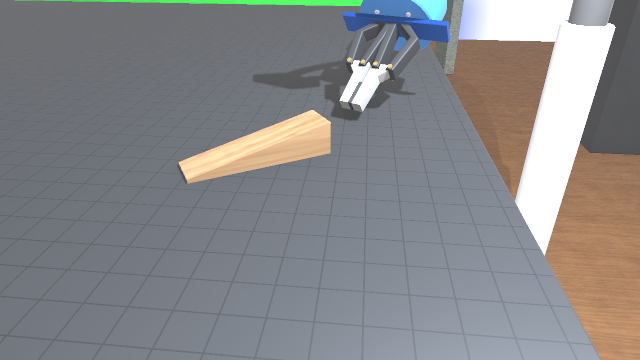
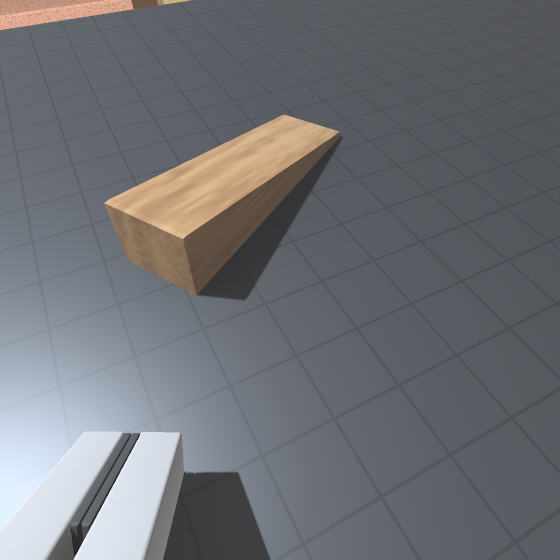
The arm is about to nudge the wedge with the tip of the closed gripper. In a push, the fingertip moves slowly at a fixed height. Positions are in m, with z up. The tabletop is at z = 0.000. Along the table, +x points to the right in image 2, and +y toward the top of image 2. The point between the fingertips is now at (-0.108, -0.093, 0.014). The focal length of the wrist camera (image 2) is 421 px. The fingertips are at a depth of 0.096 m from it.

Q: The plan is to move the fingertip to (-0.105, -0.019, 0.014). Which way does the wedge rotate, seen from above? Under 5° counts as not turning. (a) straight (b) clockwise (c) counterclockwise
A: a

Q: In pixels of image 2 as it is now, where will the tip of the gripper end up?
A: (193, 229)
